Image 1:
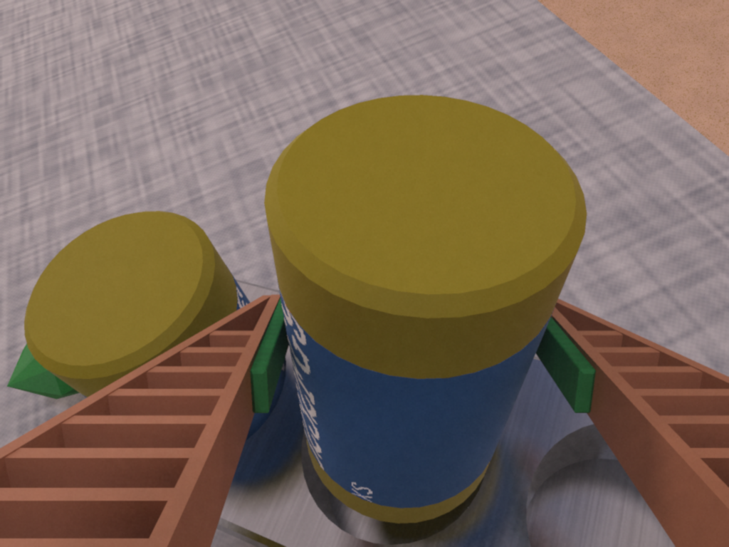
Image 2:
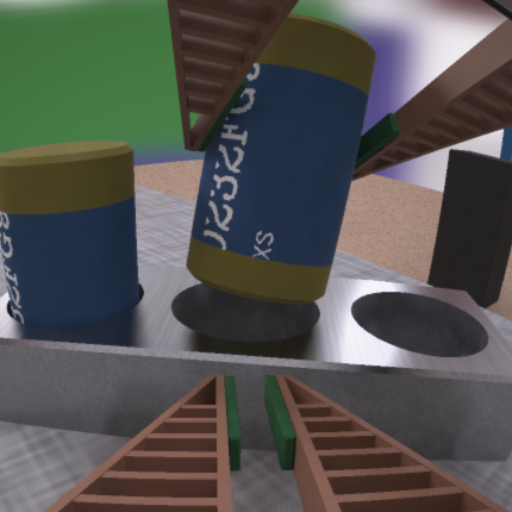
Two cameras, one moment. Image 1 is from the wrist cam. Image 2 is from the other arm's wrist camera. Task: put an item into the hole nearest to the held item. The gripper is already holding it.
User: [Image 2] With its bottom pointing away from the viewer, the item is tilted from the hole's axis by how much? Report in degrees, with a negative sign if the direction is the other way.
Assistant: -8
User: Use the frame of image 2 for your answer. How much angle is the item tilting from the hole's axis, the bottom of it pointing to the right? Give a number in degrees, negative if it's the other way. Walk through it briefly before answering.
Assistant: Bottom at [254, 282]
50 mm back along its center line: [285, 128]
If it were straight, that would be at [262, 124]
The difference has a component of 24.0 px to the right
At about 3.38 px/mm, that's 24.0 / 3.38 = 7.1 mm
Its upper end leans asin(7.1 / 50) = 8° that way, so its bottom points to the left
Answer: -8
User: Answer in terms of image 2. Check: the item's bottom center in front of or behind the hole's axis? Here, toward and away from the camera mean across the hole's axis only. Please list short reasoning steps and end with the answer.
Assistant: Image 2: bottom at [254, 282], hole at [245, 305]
Image 1: bottom at [398, 430], hole at [392, 442]
Let g be the gap along the axis, d the offset away from image 2's camera, and s the offset to the right in image 2
s ≈ 2.5 mm
In image 2 it looks 7.7 mm out along the axis: 0.91 g + 0.41 d = 7.7
In image 1 it looks 2.6 mm across the axis (right is positive): 0.67 d + 0.74 s = 2.6
Solving: g = 8.0 mm, d = 1.1 mm
Answer: behind
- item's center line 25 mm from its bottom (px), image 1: [404, 379]
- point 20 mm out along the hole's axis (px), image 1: [380, 413]
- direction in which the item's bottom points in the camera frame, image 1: [0.00, 0.64, 0.77]
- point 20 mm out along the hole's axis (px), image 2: [248, 247]
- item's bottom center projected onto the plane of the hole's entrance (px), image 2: [253, 304]
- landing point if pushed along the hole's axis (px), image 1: [402, 441]
